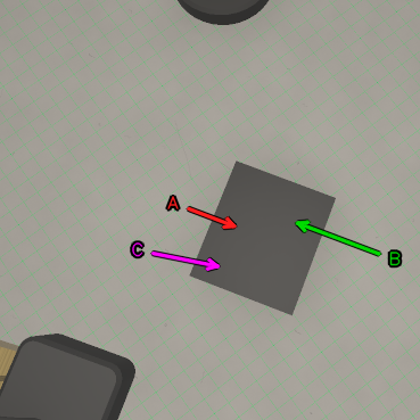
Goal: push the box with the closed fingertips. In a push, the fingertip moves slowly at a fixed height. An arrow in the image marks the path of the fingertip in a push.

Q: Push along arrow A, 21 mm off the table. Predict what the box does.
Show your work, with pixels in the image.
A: The push goes from (188, 208) to (234, 226).
In the image, it goes mostly right.
The center of mass is at (264, 238).
The push's line passes through the center of mass.
Pushing right, through the center of mass, slides it with almost no turn.
Answer: It slides along with almost no turn.
